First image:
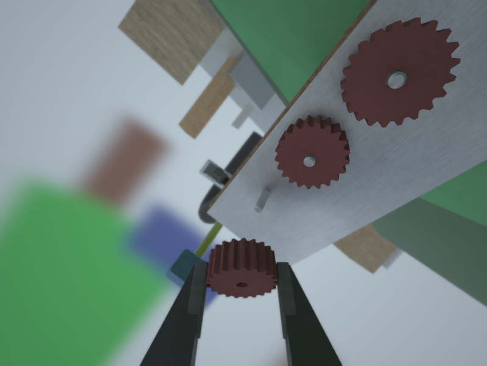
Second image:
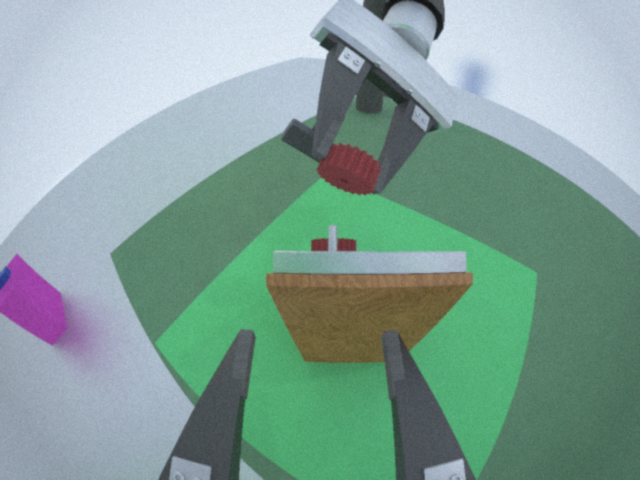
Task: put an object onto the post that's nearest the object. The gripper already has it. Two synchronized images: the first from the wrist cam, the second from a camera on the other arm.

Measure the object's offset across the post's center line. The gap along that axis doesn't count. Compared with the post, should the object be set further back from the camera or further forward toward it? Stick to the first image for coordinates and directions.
Further forward

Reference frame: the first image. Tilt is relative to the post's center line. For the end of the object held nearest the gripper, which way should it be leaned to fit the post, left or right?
left

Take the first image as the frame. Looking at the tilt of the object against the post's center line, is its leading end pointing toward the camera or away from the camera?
toward

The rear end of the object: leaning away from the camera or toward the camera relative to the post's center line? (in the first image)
away
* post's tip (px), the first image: (257, 210)
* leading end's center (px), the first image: (242, 256)
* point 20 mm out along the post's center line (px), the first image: (247, 231)
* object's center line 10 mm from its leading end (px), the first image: (242, 273)
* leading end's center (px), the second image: (344, 181)
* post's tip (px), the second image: (332, 225)
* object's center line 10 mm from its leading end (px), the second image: (349, 168)
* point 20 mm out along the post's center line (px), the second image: (333, 196)
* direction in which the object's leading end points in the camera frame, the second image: [-0.38, 0.91, -0.13]
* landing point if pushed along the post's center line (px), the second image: (344, 221)
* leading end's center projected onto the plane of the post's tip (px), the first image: (255, 226)

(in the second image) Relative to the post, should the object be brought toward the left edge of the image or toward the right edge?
It should be brought toward the left edge.

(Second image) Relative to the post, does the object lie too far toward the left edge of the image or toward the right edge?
It lies too far toward the right edge.
